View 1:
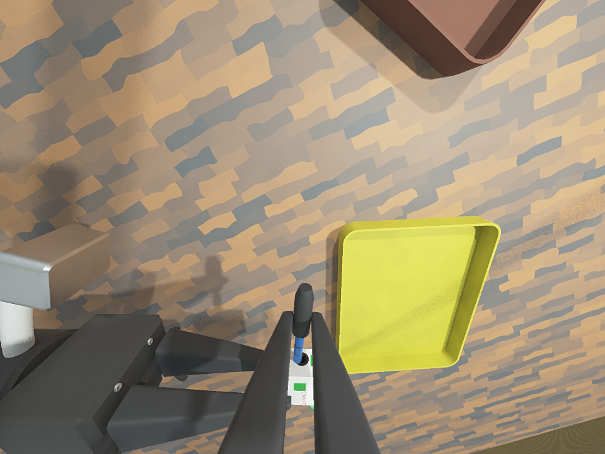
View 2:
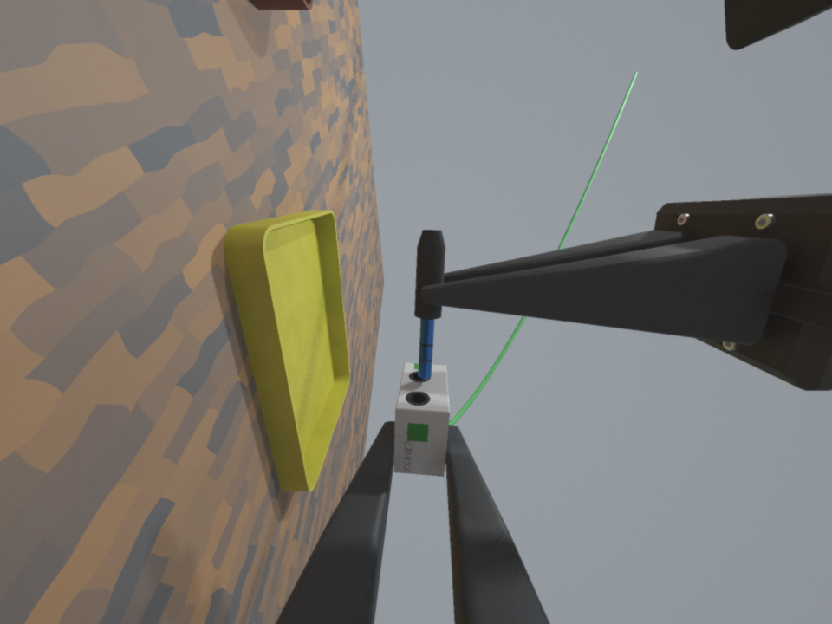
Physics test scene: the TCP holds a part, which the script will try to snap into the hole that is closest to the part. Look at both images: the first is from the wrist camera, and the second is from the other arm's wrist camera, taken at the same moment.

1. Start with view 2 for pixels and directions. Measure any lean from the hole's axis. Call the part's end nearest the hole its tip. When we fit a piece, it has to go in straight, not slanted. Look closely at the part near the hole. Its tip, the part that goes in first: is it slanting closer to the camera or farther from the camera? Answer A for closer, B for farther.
A
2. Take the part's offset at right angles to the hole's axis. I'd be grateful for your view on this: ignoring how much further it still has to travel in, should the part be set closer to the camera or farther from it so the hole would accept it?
farther
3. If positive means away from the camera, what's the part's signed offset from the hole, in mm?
-3 mm
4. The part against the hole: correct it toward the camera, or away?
away
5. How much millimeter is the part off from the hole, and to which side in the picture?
2 mm to the right
